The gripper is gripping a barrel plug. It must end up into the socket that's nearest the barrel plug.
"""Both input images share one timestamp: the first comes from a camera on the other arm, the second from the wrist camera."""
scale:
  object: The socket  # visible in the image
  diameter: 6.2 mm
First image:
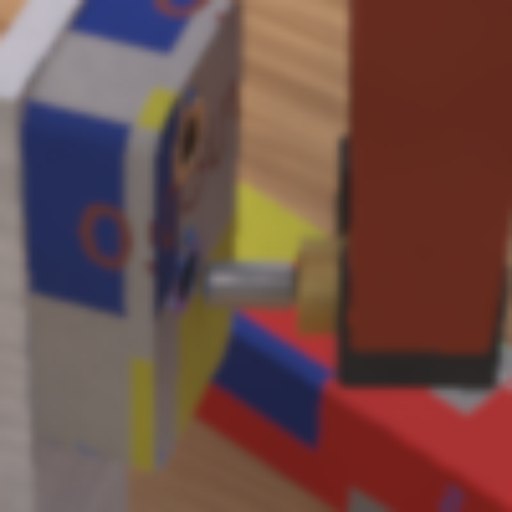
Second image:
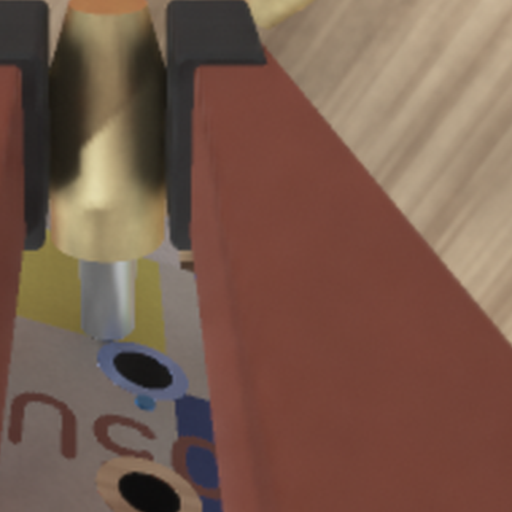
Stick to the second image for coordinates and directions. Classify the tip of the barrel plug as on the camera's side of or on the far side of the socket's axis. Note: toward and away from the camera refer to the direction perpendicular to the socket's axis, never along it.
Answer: far side
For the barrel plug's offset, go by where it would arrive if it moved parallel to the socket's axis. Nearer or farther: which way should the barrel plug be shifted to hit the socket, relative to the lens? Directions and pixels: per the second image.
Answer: Nearer
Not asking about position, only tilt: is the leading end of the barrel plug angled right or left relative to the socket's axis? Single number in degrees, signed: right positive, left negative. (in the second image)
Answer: 18
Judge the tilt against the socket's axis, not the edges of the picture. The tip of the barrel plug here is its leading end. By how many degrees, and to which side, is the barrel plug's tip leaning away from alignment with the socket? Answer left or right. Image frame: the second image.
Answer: 18 degrees, right
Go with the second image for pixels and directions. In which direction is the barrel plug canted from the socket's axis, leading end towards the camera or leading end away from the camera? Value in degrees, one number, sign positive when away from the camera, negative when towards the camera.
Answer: 5
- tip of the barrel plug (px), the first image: (203, 284)
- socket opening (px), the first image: (186, 276)
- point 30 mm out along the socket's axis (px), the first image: (436, 341)
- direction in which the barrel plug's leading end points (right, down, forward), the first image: [-1.00, -0.02, -0.01]
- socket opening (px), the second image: (142, 370)
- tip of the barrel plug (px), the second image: (107, 331)
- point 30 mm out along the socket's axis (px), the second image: (247, 100)
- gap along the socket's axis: 1 mm
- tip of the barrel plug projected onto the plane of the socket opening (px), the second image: (105, 337)
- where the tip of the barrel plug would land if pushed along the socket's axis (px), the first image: (197, 282)
